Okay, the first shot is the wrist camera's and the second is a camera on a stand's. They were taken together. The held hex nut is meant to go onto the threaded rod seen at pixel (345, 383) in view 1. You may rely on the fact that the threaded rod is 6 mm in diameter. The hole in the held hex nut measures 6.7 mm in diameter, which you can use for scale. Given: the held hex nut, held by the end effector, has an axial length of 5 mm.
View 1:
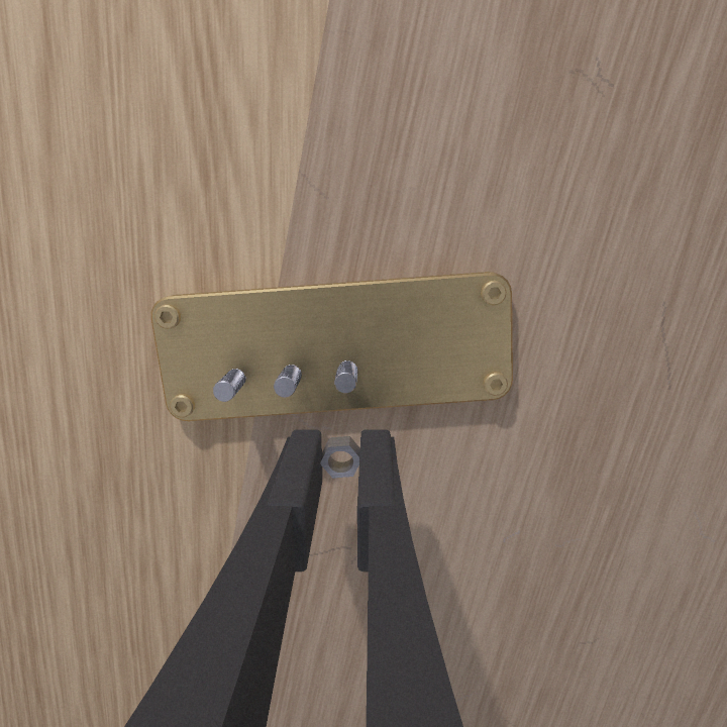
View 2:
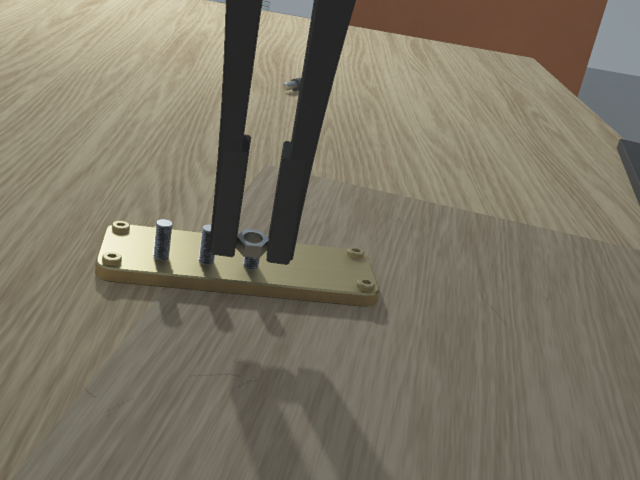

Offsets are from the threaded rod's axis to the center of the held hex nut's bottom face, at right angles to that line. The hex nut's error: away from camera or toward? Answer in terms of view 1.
Away from the camera.
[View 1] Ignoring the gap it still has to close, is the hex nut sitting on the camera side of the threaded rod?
No
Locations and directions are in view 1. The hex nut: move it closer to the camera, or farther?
Closer
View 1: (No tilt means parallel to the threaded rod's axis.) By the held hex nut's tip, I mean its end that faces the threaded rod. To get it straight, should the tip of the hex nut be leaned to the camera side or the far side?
Lean it 9° to the far side.
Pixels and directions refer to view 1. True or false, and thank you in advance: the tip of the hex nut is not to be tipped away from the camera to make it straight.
False
